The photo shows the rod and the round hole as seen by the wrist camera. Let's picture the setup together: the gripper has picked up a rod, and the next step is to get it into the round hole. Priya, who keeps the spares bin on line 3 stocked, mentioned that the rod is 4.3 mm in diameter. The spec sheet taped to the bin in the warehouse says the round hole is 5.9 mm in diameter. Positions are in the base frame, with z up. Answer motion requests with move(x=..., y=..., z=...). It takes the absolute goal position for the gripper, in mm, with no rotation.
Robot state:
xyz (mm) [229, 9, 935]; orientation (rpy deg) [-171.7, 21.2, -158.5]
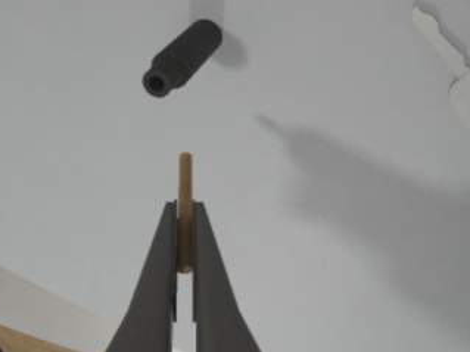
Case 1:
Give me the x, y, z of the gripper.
[229, 9, 935]
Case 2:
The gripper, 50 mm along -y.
move(x=229, y=-41, z=935)
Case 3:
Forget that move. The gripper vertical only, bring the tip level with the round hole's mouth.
move(x=229, y=9, z=933)
